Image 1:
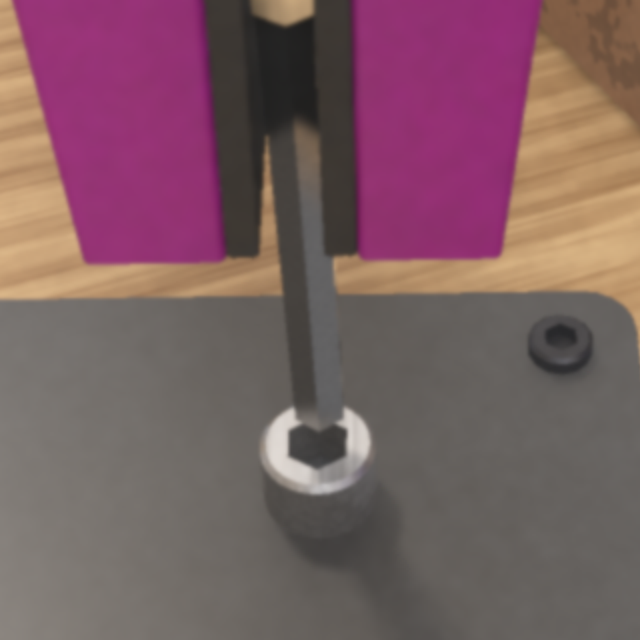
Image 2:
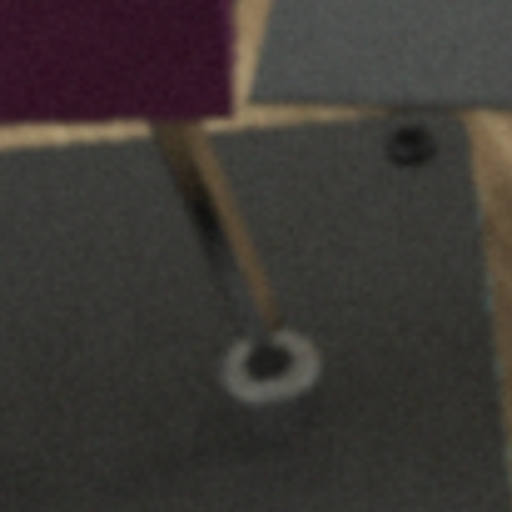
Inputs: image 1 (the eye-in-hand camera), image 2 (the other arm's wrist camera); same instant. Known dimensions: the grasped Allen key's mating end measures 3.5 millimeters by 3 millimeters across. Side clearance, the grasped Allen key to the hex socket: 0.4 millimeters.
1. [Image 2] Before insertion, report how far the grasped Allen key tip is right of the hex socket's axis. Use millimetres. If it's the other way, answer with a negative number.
-0.1
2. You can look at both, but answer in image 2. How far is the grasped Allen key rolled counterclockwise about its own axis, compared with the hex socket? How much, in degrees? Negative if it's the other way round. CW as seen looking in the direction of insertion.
0
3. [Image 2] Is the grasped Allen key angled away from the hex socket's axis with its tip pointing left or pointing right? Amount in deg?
Right, 9°
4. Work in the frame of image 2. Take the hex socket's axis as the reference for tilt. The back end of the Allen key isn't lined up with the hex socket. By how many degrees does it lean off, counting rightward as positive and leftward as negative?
-9°
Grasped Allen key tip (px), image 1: (319, 408)
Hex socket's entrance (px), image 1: (317, 442)
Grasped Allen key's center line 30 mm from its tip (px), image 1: (295, 112)
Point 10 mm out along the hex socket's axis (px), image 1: (311, 339)
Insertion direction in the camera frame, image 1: [0.02, 0.69, 0.72]
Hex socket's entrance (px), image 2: (269, 361)
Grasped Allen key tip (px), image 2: (262, 332)
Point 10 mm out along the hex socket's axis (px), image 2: (251, 264)
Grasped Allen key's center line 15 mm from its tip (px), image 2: (198, 180)
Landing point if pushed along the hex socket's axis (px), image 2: (268, 364)
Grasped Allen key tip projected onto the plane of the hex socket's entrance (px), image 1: (321, 443)
